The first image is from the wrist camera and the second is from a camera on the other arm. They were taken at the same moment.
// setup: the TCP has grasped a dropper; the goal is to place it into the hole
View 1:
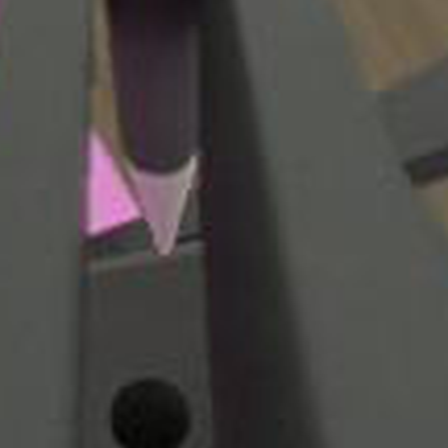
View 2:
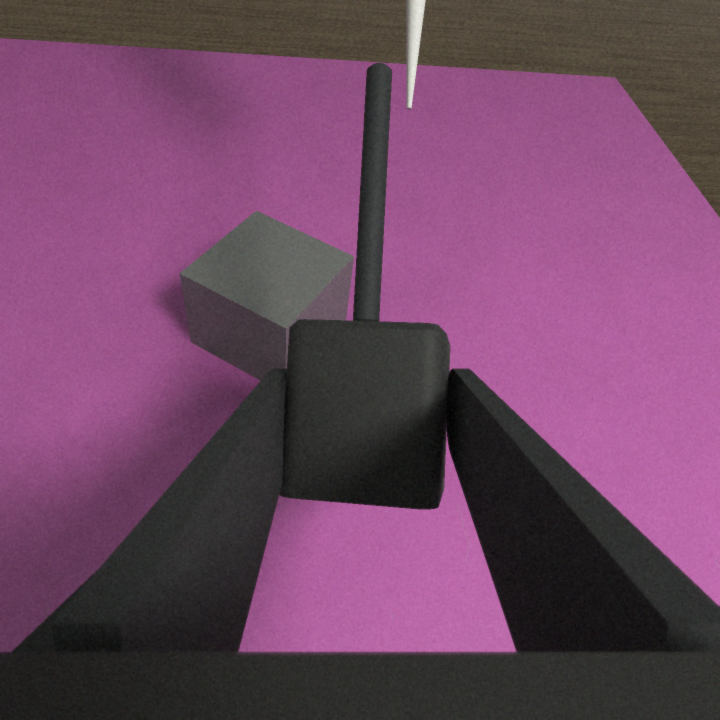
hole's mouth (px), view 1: [149, 418]
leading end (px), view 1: [165, 247]
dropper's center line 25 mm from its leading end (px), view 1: [162, 187]
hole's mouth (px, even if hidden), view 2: [373, 330]
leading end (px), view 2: [409, 108]
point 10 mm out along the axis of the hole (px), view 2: [375, 295]
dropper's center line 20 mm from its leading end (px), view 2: [413, 41]
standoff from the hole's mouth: 62.8 mm
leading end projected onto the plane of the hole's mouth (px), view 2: [397, 330]
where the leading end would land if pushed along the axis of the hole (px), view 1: [150, 359]
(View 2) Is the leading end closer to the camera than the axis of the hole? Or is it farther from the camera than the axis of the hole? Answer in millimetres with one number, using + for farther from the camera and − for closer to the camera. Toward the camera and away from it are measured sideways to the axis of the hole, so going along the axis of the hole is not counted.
-2.6
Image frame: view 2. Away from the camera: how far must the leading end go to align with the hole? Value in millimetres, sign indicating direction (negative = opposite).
2.6
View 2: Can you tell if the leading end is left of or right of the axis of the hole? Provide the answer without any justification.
right
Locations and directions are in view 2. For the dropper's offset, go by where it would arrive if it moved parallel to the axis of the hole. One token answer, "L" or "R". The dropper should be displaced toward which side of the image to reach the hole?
L
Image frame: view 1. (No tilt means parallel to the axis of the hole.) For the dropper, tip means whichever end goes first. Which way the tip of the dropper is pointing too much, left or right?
It points too much to the right.
